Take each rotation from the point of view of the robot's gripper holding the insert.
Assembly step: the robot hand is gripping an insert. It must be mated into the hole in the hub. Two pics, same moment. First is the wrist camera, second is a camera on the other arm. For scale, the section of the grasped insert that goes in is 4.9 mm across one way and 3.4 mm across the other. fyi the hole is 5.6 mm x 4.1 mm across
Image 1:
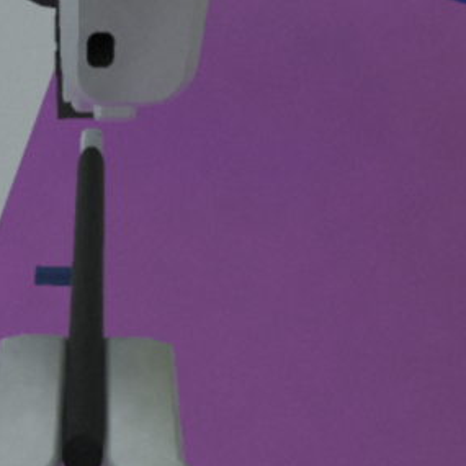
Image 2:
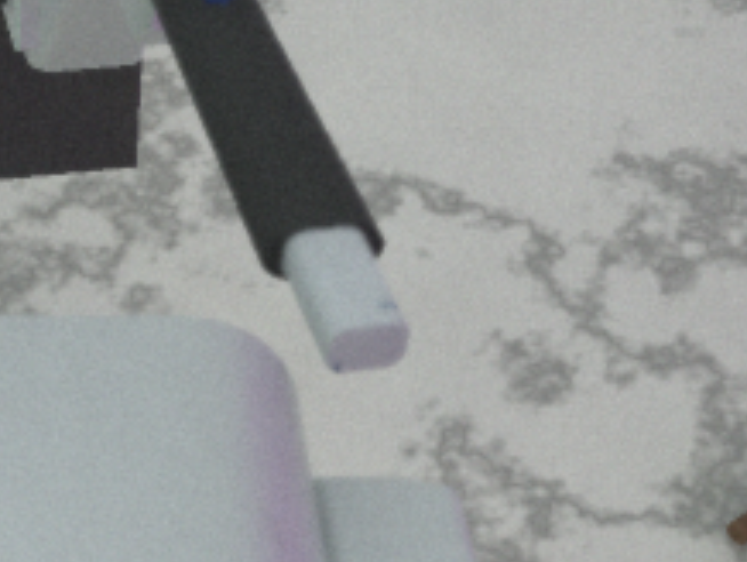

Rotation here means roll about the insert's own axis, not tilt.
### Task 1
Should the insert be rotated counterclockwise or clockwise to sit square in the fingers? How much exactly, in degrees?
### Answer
0.0°
